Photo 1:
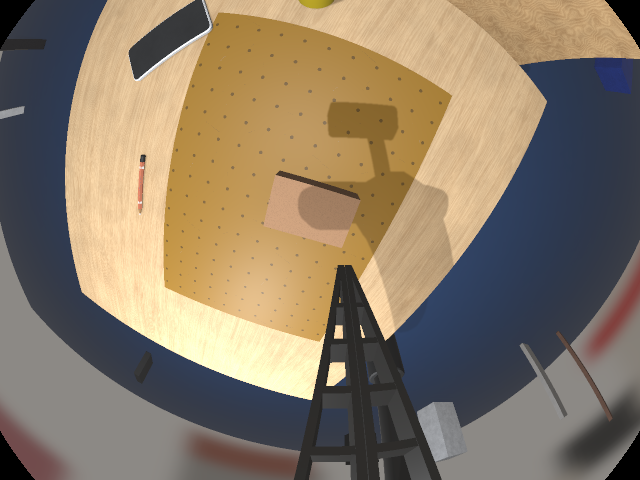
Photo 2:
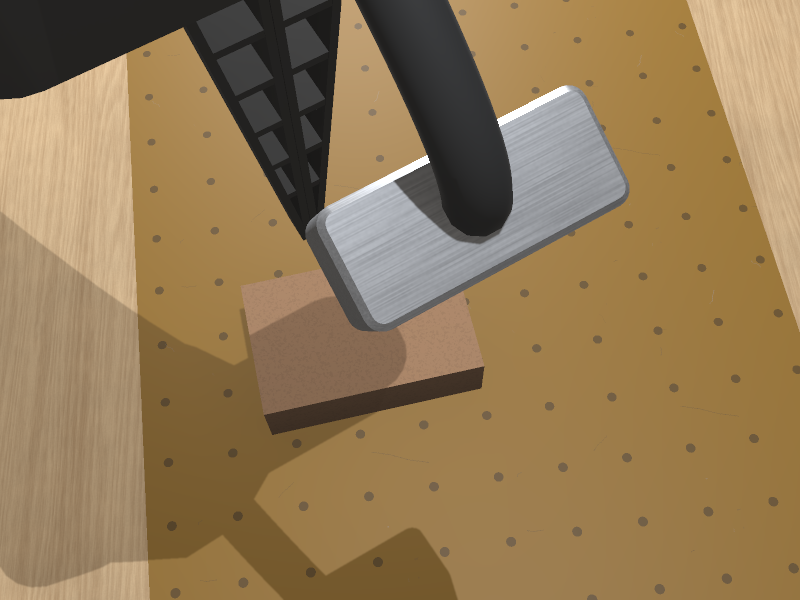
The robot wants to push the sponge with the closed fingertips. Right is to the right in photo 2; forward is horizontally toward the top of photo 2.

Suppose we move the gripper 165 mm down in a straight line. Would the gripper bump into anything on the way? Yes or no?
No
